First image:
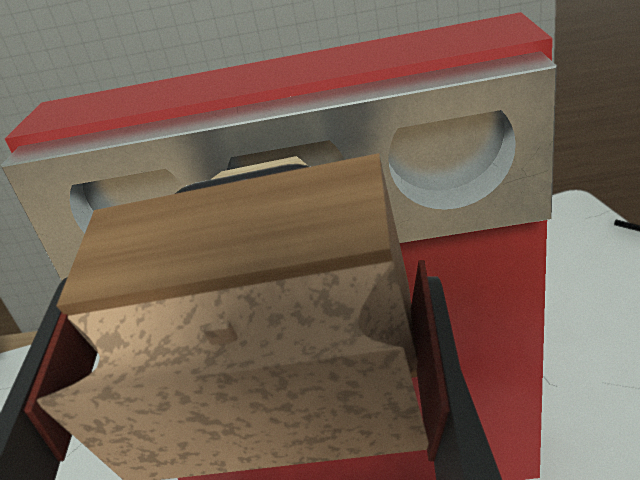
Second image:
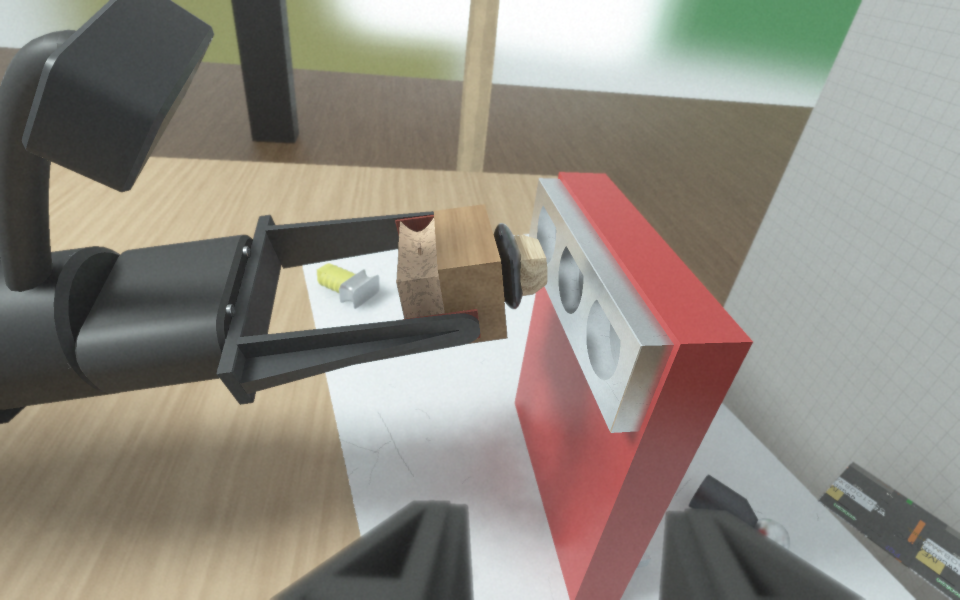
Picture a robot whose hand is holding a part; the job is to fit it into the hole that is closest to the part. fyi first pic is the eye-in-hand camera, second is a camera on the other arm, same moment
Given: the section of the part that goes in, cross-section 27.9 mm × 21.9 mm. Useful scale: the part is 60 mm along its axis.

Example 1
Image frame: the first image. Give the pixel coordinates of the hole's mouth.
[287, 182]
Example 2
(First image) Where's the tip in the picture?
[266, 184]
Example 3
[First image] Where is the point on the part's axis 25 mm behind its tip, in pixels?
[259, 265]
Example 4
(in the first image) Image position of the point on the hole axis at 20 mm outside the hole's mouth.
[285, 225]
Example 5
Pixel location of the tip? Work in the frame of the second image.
[542, 260]
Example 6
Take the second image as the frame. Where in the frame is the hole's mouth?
[570, 278]
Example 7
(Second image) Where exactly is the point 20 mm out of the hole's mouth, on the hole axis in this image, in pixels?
[525, 278]
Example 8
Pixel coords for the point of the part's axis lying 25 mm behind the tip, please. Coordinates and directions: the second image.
[484, 268]
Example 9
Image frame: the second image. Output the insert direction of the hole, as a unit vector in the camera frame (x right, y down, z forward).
[0.98, -0.01, 0.18]
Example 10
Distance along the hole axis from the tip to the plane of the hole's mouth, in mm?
13.1 mm
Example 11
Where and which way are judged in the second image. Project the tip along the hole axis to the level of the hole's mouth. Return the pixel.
[571, 260]
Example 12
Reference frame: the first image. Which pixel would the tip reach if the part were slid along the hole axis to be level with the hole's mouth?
[269, 159]
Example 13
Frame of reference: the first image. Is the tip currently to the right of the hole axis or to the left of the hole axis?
left
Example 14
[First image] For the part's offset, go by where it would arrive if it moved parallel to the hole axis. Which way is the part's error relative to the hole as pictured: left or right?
Left
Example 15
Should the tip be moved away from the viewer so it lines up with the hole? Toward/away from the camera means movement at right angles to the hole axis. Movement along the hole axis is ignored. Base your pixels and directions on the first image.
yes
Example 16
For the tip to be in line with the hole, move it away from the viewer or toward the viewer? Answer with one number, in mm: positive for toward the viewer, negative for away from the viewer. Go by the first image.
-6.1
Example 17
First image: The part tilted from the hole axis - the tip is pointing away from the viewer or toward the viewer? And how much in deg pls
11° toward
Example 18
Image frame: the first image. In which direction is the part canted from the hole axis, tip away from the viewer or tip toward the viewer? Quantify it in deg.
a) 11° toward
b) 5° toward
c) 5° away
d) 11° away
a
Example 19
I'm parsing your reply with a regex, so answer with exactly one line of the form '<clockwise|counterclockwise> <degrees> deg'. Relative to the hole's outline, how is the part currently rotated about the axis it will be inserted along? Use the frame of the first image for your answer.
counterclockwise 4 deg
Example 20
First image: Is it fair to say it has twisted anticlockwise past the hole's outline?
Yes
